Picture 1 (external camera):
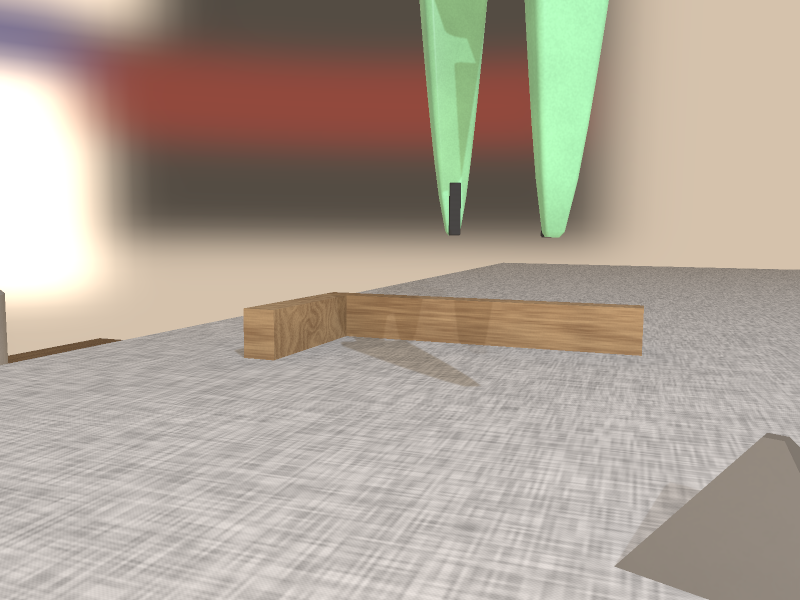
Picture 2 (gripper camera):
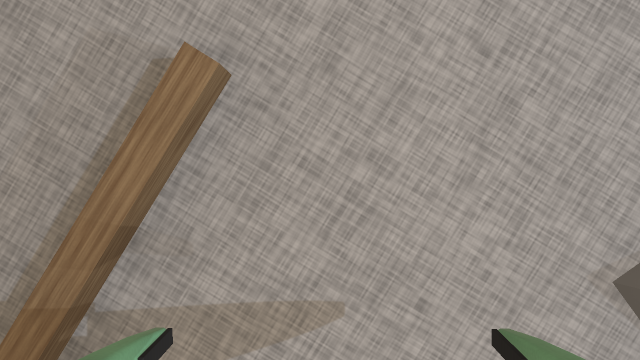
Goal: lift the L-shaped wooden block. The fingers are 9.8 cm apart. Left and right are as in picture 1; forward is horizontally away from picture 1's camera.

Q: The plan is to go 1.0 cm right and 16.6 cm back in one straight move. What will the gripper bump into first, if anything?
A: Nothing
